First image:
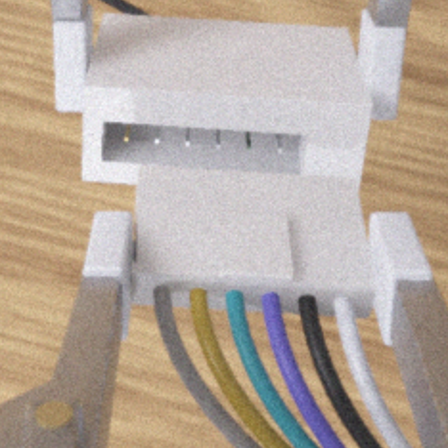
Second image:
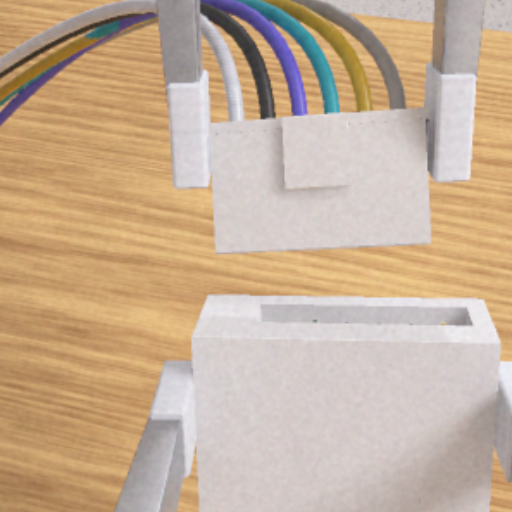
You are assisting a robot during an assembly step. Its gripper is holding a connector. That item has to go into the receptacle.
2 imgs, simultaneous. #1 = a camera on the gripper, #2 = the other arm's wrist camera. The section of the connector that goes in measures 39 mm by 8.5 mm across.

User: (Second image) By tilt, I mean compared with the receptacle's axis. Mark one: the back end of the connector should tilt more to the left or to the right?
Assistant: right

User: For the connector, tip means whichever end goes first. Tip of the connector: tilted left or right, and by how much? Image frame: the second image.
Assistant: Right by 3°

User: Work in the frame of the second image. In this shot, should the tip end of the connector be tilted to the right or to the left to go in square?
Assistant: It should be tilted to the left.

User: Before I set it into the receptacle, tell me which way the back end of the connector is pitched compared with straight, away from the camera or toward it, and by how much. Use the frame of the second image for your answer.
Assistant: Away from the camera by 18°

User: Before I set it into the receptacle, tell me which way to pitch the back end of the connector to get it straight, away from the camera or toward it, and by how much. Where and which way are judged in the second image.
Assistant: Toward the camera by 18°

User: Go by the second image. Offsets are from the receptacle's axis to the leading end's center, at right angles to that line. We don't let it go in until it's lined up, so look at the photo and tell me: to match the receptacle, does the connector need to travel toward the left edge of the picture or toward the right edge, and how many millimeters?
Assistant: Toward the right edge, 7.6 mm

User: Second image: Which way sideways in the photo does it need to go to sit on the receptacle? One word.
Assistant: right

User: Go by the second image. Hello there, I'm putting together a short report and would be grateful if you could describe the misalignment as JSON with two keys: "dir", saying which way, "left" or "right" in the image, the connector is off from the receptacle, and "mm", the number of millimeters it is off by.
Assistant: {"dir": "left", "mm": 7.6}
